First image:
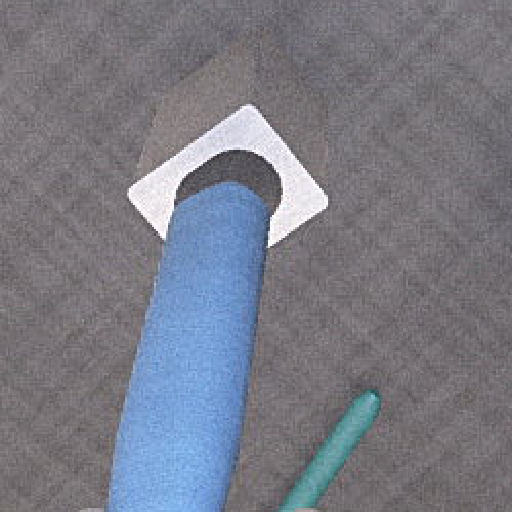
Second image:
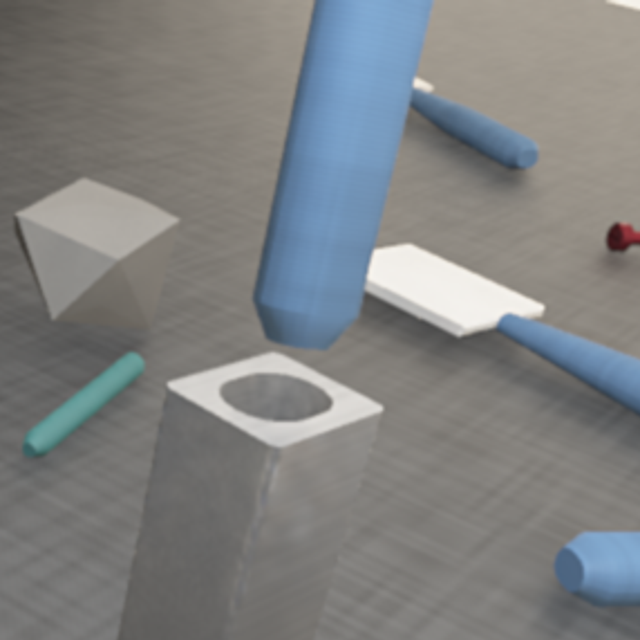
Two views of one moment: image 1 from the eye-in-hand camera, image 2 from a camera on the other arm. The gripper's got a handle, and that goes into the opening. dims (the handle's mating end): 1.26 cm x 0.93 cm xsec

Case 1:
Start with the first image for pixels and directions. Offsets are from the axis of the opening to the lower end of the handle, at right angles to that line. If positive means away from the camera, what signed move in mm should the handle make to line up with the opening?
+3 mm
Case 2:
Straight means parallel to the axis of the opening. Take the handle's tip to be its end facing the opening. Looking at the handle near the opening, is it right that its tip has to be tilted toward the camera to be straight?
No
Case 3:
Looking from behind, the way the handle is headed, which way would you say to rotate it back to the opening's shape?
Counterclockwise.
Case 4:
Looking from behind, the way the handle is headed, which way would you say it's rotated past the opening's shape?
Clockwise.
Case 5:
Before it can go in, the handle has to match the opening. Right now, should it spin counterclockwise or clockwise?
counterclockwise
